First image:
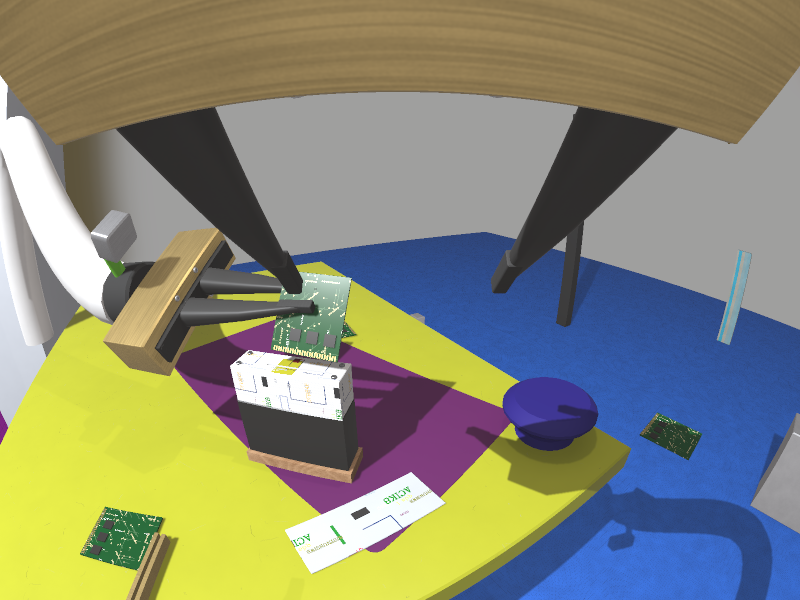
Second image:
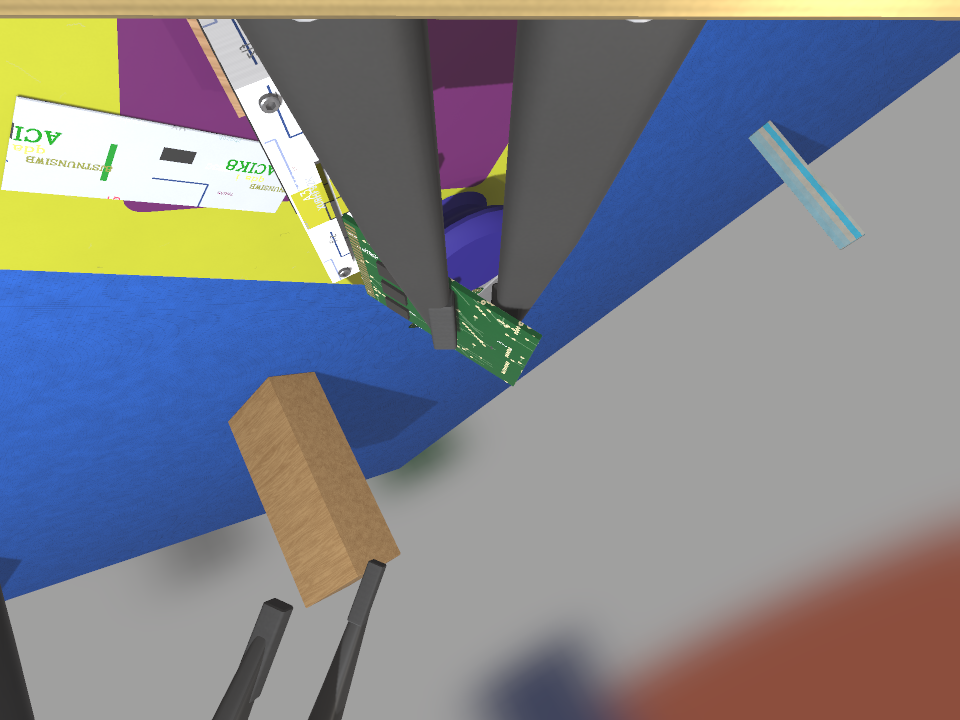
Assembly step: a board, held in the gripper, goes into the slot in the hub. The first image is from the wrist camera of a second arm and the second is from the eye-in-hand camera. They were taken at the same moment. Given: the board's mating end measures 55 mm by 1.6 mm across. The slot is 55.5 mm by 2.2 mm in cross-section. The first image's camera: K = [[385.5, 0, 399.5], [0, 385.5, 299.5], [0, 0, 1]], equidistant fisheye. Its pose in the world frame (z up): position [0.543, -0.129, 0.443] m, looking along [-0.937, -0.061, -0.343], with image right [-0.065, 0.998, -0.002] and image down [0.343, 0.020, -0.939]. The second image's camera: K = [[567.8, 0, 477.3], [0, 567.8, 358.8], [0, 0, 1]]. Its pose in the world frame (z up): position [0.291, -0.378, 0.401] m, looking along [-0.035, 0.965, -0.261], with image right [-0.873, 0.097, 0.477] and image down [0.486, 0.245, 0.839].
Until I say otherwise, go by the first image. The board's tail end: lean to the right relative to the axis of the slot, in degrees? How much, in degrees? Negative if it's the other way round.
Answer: 16.4
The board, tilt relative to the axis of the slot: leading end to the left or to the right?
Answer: Left
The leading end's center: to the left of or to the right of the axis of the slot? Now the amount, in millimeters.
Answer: 5 mm right
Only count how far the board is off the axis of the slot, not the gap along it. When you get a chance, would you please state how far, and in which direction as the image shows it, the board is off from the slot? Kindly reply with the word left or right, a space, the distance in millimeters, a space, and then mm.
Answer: right 5 mm
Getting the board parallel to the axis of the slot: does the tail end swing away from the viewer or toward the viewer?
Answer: Toward
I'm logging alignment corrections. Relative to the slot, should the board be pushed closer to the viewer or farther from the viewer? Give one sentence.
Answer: It should be pushed farther from the viewer.
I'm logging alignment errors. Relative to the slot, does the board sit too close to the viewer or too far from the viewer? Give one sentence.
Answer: It sits too close to the viewer.
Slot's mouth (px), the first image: [298, 368]
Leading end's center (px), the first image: [303, 356]
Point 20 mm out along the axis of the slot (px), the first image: [295, 345]
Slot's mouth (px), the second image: [339, 217]
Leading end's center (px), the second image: [357, 259]
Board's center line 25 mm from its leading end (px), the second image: [423, 300]
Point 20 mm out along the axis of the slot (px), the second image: [367, 269]
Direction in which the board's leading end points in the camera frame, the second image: [-0.84, -0.53, 0.09]
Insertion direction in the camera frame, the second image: [-0.48, -0.84, 0.26]
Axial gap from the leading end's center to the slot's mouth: 12 mm
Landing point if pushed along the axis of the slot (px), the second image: [341, 228]
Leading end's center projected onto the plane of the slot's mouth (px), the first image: [304, 370]
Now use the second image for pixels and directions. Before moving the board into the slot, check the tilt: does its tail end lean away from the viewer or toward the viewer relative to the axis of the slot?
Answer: Away
